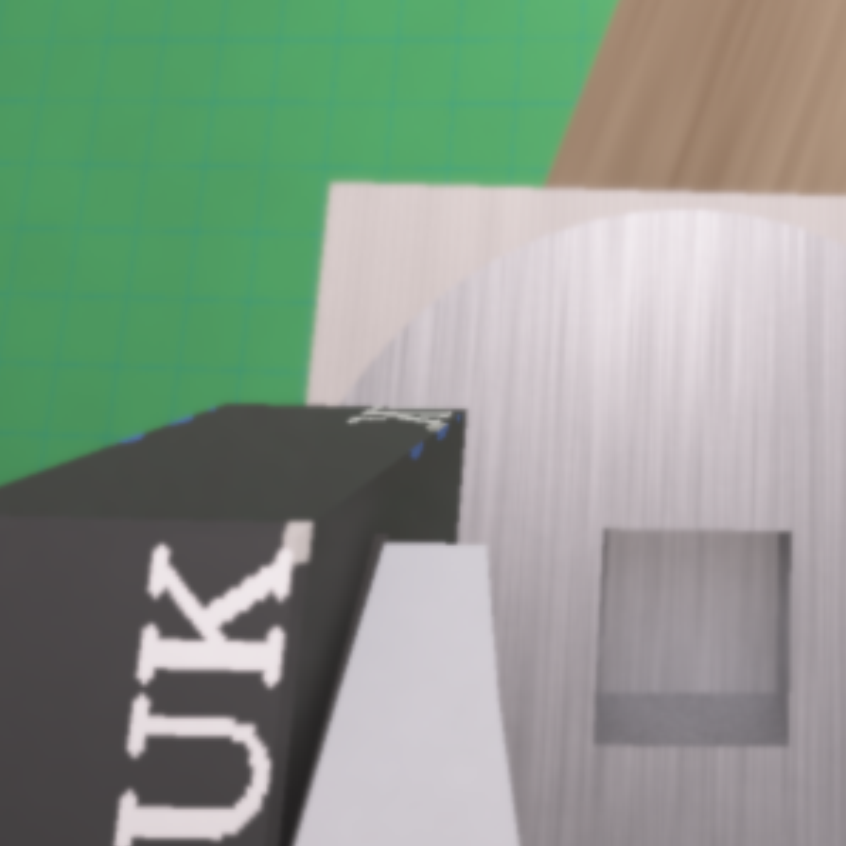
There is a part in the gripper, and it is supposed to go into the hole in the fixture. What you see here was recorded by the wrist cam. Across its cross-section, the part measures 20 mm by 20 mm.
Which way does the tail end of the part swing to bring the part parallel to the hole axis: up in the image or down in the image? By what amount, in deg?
0°
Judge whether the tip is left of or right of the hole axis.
Left
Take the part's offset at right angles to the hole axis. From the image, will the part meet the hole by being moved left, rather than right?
No
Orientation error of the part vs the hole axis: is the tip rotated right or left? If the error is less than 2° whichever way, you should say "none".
Right
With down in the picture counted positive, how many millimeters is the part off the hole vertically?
-18.6 mm
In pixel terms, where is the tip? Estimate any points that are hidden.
(335, 536)
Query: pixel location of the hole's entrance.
(694, 635)
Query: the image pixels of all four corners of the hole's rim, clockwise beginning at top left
(603, 528), (791, 530), (789, 746), (592, 745)
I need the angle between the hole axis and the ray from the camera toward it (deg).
16
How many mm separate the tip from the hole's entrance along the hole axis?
39.3 mm
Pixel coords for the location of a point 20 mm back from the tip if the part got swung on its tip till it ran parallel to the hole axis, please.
(259, 608)
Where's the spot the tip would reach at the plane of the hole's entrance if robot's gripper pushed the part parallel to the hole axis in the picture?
(424, 453)
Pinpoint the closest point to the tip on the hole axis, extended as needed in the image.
(707, 791)
